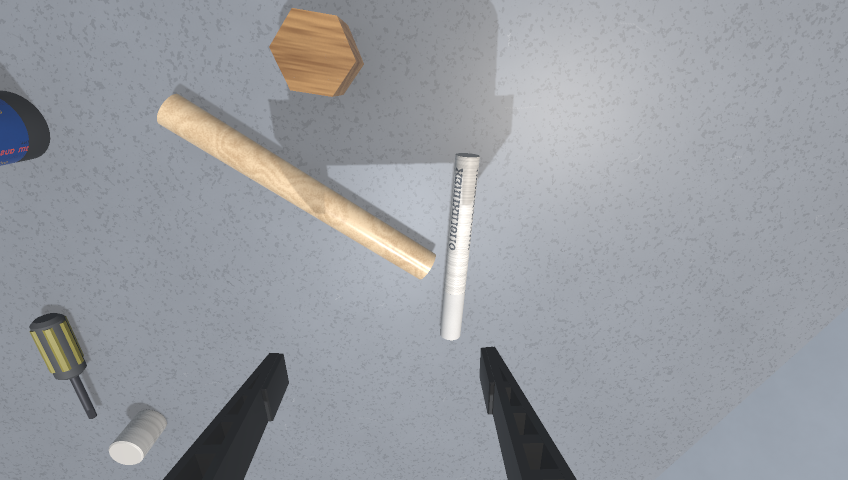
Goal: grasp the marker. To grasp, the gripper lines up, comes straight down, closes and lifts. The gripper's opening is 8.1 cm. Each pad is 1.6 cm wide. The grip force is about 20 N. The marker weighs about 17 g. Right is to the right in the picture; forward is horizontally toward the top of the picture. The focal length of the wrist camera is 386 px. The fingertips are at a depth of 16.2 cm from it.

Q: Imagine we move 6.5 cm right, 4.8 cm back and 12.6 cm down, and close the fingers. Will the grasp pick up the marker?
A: Yes.

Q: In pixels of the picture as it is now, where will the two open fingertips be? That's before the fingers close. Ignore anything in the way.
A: (430, 305) and (534, 302)

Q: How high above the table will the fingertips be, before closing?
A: 0.5 cm

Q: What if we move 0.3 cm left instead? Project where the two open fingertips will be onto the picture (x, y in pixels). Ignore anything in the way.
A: (278, 368) and (472, 362)

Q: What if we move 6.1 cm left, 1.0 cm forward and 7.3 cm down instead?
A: (216, 269) and (356, 265)

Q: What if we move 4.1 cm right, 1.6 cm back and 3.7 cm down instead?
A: (391, 341) and (544, 337)

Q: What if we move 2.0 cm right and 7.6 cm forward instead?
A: (315, 190) and (549, 184)
